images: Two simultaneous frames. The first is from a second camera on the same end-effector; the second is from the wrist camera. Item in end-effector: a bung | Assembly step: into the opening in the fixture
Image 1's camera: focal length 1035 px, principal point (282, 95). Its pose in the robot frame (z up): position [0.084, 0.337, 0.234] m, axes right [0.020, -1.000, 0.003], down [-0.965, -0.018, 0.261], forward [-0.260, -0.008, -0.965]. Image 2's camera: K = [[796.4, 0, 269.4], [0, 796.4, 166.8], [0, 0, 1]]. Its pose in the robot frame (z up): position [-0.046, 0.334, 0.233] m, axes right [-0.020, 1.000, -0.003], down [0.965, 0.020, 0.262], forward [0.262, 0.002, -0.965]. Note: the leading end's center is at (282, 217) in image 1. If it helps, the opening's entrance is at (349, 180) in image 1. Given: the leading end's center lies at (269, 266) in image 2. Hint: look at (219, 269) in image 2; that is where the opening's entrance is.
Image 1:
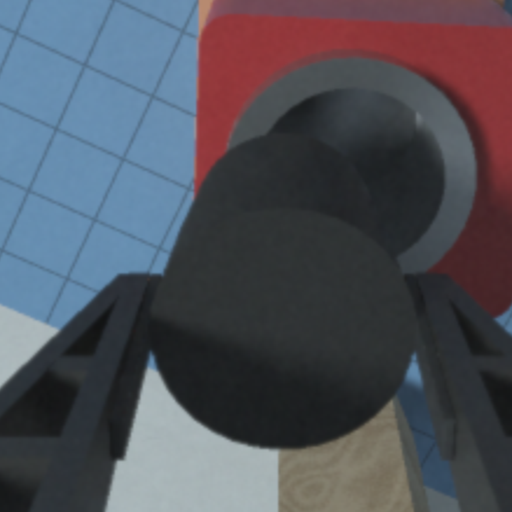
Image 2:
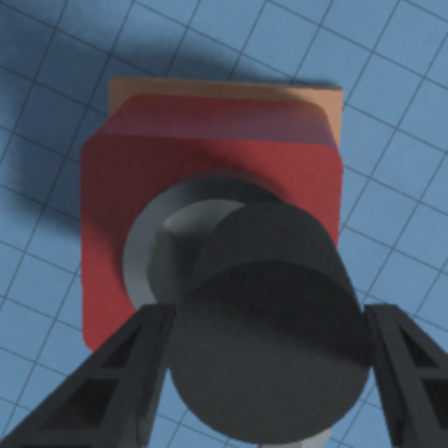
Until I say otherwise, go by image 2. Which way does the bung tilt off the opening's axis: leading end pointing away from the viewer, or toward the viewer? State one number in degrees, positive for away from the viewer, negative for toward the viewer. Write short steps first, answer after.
If it were straight, the bung would be seen about 22° from end-on
It's seen about 22° from end-on
Its rear end leans 22 - 22 = 0°
Final answer: 0

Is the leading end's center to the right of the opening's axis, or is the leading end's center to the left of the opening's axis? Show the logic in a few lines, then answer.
Leading end at (269, 266), opening at (219, 269)
Gap along the axis ≈ 7.4 mm
Pushed straight in, it lands at (269, 253)
Its miss has a component of 49.2 px to the right
Scale that way ≈ 4.44 px/mm
Offset = 49.2 / 4.44 = 11.1 mm
Final answer: Right

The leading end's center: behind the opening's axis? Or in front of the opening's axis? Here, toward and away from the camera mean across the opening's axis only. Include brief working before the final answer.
Image 2: leading end at (269, 266), opening at (219, 269)
Image 1: leading end at (282, 217), opening at (349, 180)
Let g be the gap along the axis, d the offset away from image 2's camera, and s the offset to the right in image 2
s ≈ 11.1 mm
In image 2 it looks -2.4 mm out along the axis: 0.39 g + 0.92 d - 0.07 s = -2.4
In image 1 it looks 4.0 mm out along the axis: 0.34 g - 0.9 d - 0.27 s = 4.0
Solving: g = 7.5 mm, d = -4.9 mm
Final answer: In front
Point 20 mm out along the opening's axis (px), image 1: (358, 225)
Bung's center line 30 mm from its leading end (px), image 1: (282, 299)
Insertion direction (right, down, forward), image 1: [0.00, -0.26, 0.97]
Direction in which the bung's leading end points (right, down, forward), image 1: [0.00, -0.26, 0.97]
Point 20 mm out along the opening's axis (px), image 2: (212, 307)
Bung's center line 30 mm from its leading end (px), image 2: (269, 329)
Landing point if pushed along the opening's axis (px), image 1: (282, 201)

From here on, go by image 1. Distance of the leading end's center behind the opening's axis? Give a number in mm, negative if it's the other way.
+2.7

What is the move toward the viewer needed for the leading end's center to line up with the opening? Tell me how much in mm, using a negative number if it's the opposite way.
+2.7
